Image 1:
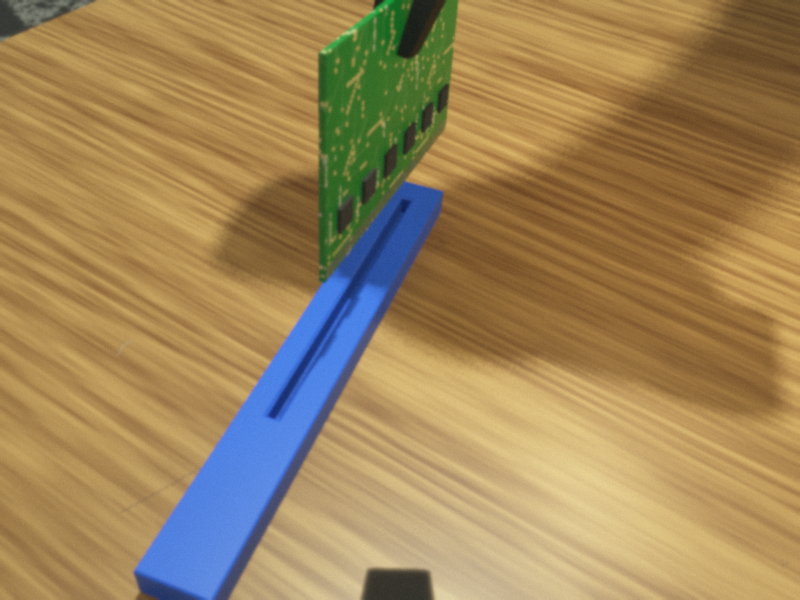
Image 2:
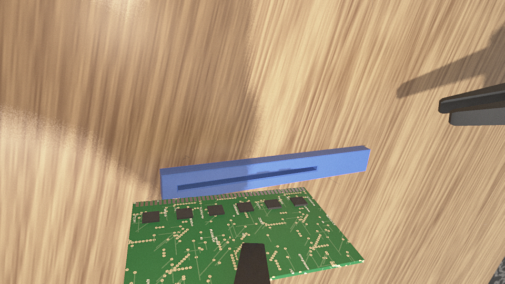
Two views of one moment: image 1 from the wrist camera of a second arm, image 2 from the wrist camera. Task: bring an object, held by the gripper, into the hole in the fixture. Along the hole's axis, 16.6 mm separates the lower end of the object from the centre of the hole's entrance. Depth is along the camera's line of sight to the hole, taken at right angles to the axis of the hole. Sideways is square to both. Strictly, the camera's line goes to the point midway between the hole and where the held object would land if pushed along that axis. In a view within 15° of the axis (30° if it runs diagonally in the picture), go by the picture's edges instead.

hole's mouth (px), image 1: (349, 291)
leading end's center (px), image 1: (391, 193)
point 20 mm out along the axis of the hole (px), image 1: (350, 232)
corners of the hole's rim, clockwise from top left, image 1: (401, 198), (410, 200), (280, 415), (268, 411)
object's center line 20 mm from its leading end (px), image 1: (395, 124)
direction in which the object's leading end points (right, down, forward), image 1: [-0.06, 0.79, 0.61]
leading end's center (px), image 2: (226, 194)
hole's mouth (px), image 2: (254, 177)
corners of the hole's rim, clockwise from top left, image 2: (179, 186), (316, 166), (316, 170), (179, 191)
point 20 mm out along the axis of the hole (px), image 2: (269, 195)
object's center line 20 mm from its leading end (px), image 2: (235, 220)
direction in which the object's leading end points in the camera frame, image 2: [-0.30, -0.40, 0.87]
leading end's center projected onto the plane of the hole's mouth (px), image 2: (216, 179)
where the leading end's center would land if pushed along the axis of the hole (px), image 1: (388, 241)
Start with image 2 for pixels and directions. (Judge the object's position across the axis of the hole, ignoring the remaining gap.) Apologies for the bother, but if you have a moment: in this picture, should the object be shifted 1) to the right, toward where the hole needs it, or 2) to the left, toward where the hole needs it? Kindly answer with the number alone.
1
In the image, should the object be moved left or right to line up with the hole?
Right
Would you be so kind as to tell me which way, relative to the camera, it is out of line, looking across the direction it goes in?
Toward the camera
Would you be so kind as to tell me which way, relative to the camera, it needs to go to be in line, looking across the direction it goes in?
Away from the camera
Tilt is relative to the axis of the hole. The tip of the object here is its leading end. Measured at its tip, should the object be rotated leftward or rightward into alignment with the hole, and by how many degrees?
Leftward, 6°
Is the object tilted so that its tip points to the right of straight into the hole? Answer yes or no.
yes
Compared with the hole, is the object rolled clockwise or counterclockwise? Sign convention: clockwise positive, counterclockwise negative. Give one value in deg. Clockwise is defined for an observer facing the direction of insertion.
1
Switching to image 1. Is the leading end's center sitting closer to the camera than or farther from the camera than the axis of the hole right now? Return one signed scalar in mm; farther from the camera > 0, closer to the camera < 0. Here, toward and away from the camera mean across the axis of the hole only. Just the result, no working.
21
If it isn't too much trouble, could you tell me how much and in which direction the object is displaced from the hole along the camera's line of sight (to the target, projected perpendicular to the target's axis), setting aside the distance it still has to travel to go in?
21 mm away from the camera
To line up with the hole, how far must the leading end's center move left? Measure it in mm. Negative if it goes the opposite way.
10
